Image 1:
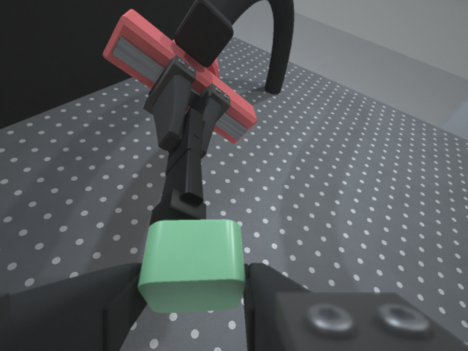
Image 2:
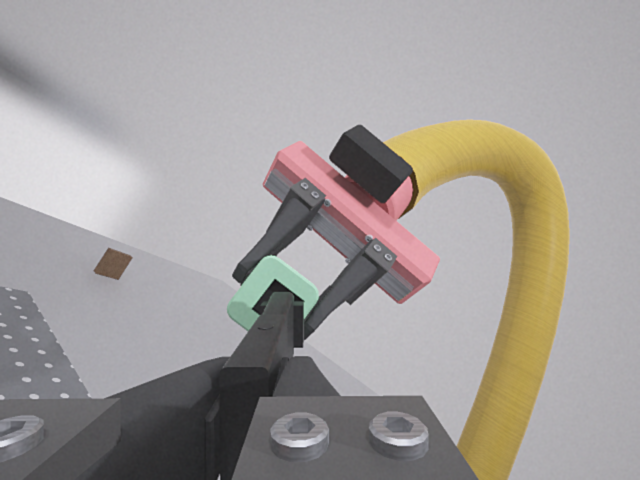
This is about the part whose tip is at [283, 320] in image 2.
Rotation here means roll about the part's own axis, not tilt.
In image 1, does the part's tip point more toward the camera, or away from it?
toward
